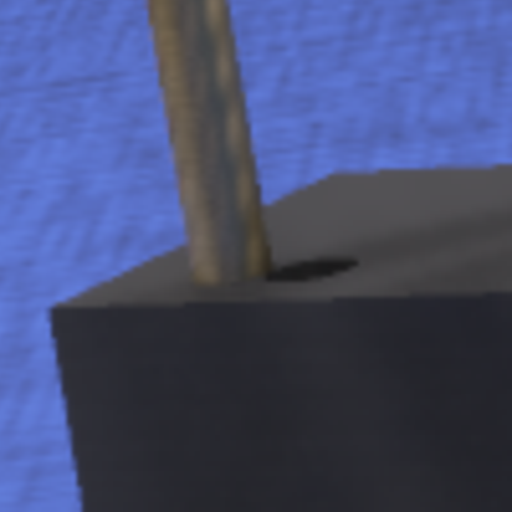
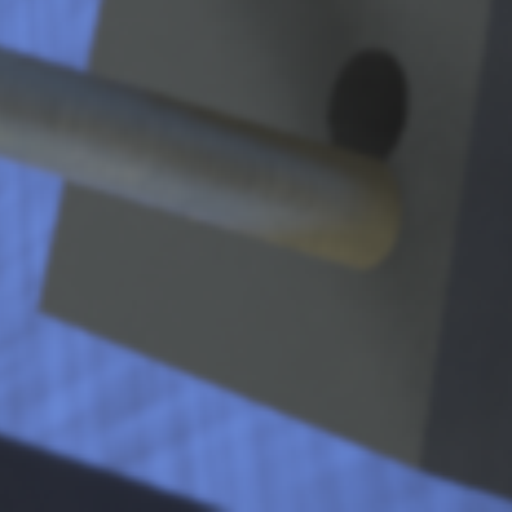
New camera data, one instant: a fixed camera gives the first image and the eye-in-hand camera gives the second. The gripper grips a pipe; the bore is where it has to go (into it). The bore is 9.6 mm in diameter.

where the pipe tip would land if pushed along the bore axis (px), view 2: (369, 213)
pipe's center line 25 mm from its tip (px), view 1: (193, 35)
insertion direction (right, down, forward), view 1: [0.13, 0.98, 0.16]
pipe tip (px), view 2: (365, 212)
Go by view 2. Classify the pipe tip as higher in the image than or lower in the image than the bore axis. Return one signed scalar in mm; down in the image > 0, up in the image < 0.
7.6
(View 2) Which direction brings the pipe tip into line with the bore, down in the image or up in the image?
up
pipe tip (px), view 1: (233, 275)
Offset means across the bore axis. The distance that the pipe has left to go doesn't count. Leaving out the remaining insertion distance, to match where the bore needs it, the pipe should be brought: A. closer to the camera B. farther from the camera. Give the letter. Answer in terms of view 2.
B
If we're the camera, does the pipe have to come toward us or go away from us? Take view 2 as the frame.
away from us
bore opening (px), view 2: (367, 108)
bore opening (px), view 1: (311, 269)
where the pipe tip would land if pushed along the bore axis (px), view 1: (234, 278)
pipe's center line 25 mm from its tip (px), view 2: (50, 116)
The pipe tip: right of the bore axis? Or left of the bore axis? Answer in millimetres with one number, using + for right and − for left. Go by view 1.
-7.8
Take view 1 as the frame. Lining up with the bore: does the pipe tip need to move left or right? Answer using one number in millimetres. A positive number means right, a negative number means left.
7.8
